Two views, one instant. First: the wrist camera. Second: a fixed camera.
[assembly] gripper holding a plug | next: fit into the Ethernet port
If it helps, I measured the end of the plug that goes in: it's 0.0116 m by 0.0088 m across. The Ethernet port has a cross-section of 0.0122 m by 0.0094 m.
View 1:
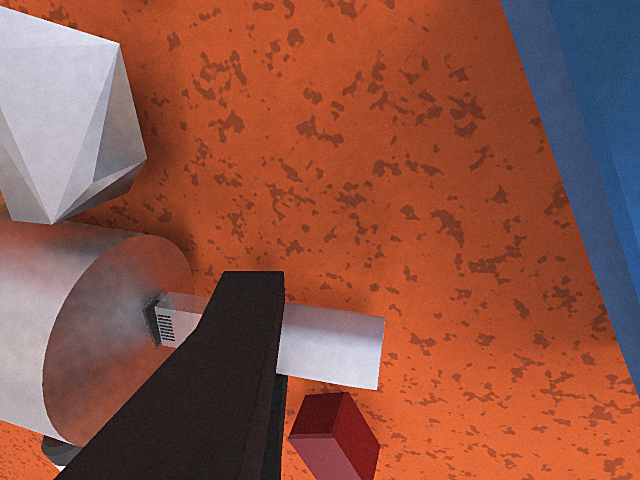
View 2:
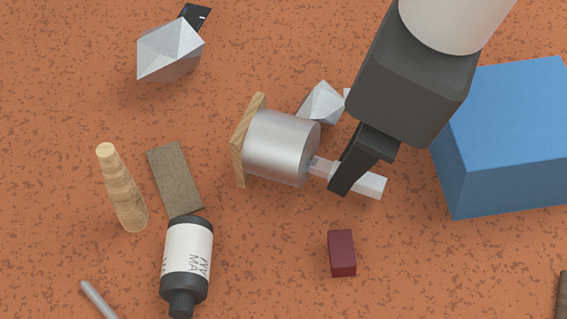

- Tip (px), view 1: (165, 318)
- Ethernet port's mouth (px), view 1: (160, 319)
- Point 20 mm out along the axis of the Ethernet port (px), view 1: (231, 335)
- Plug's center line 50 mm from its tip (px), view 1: (365, 350)
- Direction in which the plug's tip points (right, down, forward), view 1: [-0.98, -0.11, 0.19]
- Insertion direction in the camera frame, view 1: [-0.95, -0.14, 0.27]
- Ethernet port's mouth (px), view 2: (308, 164)
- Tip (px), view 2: (311, 163)
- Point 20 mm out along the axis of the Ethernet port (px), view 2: (335, 171)
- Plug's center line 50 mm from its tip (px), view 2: (378, 187)
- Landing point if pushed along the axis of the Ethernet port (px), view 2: (308, 163)
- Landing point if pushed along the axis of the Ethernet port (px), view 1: (159, 316)
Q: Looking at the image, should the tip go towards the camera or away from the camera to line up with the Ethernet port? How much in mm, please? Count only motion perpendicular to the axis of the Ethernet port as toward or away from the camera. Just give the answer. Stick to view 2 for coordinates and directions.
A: 0 mm
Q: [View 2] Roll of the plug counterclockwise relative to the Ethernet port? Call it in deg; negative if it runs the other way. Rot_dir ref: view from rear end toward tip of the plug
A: -5
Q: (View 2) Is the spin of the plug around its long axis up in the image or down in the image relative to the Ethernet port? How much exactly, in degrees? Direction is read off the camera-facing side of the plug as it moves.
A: Up, 5°
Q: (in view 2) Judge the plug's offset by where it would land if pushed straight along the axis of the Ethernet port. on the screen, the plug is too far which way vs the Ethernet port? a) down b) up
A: b
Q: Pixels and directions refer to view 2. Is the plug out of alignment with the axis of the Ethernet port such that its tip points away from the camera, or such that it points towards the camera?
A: Towards
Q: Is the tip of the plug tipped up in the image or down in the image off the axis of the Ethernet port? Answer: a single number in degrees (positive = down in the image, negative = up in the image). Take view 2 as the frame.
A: -3
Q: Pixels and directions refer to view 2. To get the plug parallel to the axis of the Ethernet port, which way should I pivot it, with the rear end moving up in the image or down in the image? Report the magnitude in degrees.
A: Up, 3°
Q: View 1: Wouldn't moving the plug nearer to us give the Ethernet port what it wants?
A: No
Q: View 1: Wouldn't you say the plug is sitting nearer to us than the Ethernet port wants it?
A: Yes
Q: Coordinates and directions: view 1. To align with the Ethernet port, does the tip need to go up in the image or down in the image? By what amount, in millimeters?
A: Down, 1 mm
